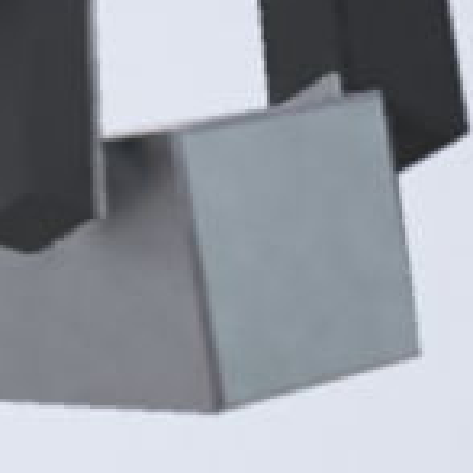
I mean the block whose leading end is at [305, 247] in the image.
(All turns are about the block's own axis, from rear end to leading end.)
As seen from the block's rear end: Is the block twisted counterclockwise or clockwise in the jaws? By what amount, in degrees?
clockwise, 25.5°
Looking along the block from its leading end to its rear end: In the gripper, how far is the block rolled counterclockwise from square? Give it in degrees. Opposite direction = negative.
25.5
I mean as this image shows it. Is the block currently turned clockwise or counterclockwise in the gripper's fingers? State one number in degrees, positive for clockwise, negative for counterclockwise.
-25.5
